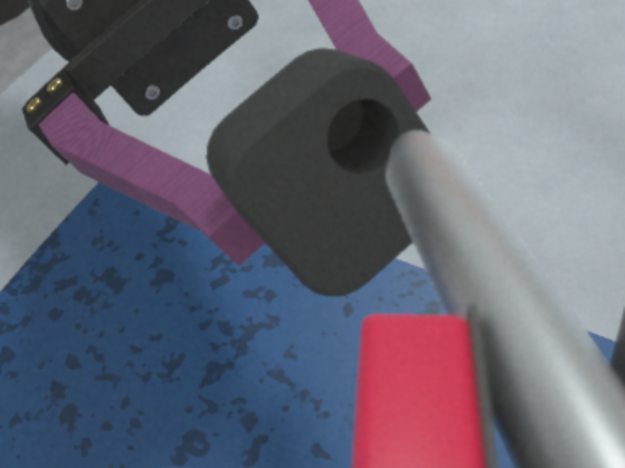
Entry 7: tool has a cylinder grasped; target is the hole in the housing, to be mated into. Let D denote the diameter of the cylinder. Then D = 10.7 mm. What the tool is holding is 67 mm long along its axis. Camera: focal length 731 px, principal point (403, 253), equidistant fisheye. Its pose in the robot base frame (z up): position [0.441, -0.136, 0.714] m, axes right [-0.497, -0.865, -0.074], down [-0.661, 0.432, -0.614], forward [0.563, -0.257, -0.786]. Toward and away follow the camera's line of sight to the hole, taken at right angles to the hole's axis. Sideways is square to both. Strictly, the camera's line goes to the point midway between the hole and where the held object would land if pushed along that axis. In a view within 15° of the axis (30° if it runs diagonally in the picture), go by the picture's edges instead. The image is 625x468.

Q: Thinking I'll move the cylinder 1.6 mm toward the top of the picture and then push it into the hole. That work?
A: No. That move goes the wrong way. Tilt the cylinder's tail end 13 degrees toward the top of the picture and 7 degrees further from the camera, pivoting on its tip. Shift the cylinder 1.6 mm toward the bottom of the picture. Then slide it straight in.

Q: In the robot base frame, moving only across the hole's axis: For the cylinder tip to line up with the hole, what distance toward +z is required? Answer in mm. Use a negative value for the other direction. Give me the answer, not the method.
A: -0.6

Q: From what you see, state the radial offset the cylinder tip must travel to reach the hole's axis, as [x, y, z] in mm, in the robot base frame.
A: [-0.3, 1.5, -0.6]

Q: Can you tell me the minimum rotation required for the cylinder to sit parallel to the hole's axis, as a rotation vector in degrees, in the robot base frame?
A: [6, 2, 13]

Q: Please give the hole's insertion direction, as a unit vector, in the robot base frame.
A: [0.92, 0.00, -0.40]

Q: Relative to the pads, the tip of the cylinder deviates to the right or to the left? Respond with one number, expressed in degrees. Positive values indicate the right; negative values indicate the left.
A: -12

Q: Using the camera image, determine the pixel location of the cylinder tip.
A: (414, 153)

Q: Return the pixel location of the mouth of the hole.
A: (363, 136)

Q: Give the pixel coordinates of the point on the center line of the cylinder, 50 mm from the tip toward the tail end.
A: (540, 374)

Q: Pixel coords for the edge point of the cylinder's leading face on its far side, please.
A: (433, 165)

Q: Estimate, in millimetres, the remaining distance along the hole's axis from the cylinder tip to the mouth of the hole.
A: 16.3 mm

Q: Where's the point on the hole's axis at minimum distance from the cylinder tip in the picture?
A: (406, 162)

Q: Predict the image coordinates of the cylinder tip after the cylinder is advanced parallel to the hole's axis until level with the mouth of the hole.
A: (370, 129)
